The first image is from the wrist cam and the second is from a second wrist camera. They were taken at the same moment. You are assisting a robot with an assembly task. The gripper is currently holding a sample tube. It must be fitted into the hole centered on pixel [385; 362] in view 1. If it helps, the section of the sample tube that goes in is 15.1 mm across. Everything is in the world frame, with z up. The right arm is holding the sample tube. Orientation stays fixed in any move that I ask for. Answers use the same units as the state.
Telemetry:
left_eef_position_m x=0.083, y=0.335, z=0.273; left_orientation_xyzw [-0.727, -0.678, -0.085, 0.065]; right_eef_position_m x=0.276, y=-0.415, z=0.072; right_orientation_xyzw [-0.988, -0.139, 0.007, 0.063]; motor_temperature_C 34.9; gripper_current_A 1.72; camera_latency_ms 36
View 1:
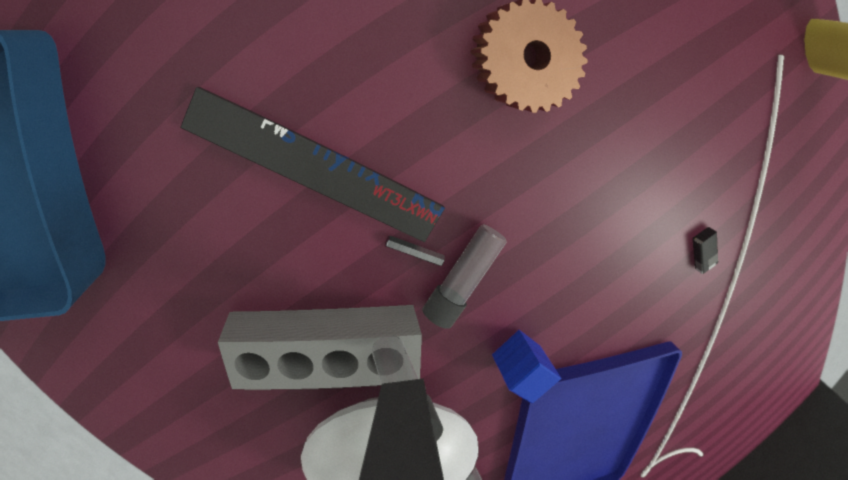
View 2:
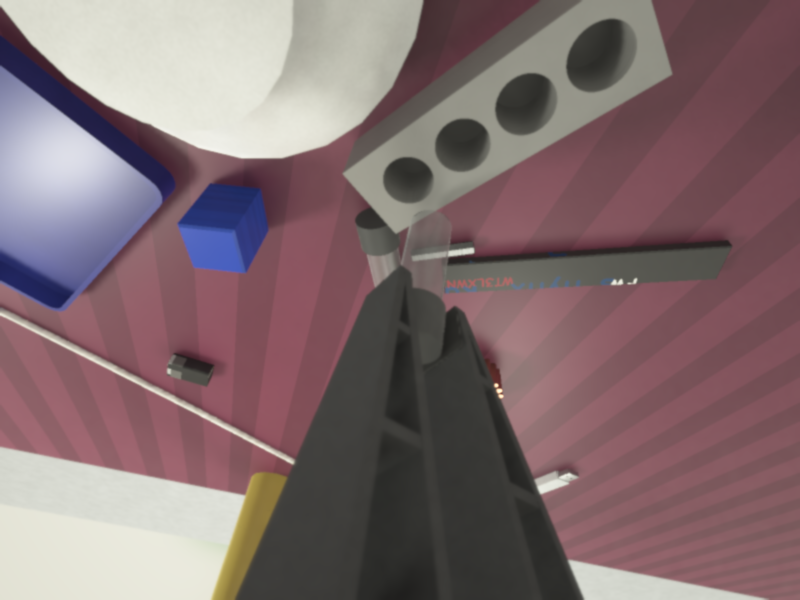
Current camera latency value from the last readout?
36 ms
